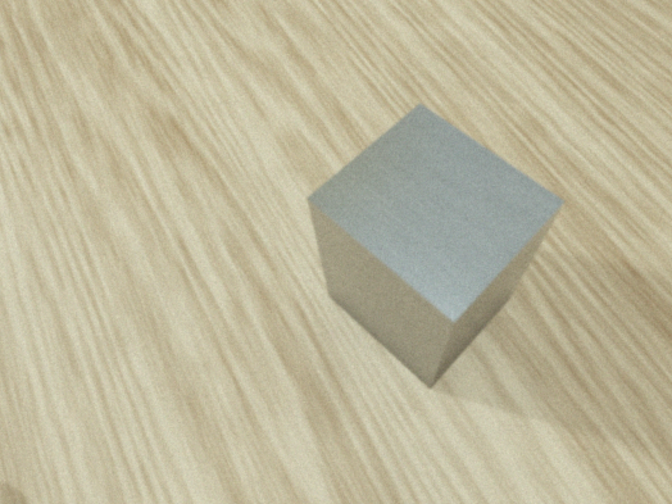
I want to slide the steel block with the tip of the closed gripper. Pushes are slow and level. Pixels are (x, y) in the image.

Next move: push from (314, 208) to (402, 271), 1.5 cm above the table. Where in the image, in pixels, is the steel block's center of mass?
(425, 257)

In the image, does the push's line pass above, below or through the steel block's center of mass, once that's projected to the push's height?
Through it

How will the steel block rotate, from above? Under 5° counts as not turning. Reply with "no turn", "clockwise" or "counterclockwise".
no turn
